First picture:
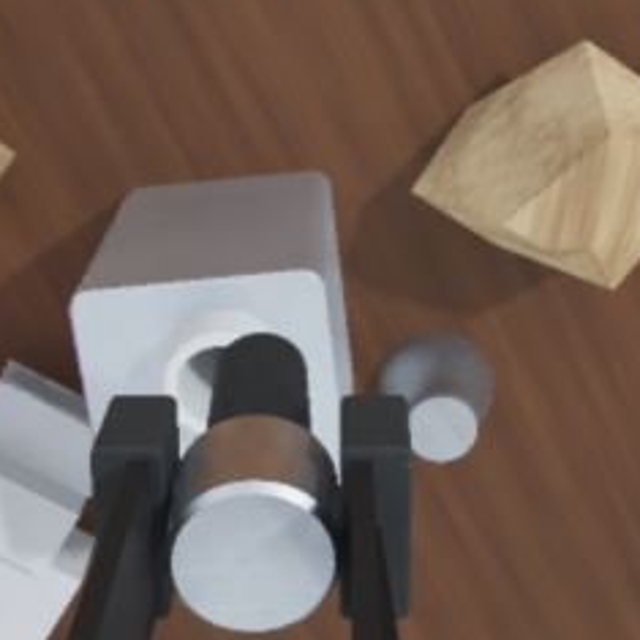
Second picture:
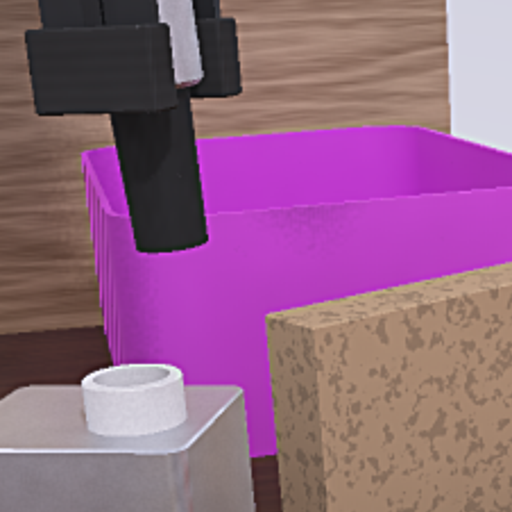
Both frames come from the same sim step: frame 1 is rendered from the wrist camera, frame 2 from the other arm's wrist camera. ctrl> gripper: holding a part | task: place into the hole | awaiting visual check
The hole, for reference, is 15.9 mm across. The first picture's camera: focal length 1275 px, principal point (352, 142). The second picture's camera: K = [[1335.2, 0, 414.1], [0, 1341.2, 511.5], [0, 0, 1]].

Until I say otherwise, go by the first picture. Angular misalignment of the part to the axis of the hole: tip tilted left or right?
left
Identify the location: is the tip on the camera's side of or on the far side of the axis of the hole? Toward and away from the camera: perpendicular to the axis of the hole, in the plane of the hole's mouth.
camera's side
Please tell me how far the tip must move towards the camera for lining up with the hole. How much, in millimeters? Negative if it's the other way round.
-18.9
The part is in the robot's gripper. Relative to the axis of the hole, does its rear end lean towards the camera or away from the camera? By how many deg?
away, 1.3°
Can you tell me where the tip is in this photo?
(261, 373)
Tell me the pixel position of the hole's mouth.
(221, 387)
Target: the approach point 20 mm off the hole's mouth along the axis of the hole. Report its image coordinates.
(209, 445)
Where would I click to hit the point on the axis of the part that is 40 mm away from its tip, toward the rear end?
(254, 534)
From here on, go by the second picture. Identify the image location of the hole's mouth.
(131, 376)
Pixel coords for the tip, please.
(172, 244)
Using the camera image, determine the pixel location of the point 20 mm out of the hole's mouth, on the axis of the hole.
(119, 281)
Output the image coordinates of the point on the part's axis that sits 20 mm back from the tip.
(155, 137)
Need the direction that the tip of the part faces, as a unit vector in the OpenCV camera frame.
[0.09, 0.91, 0.40]
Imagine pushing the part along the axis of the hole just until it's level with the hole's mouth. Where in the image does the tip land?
(189, 391)
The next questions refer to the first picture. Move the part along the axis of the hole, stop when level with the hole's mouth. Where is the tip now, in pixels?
(273, 295)
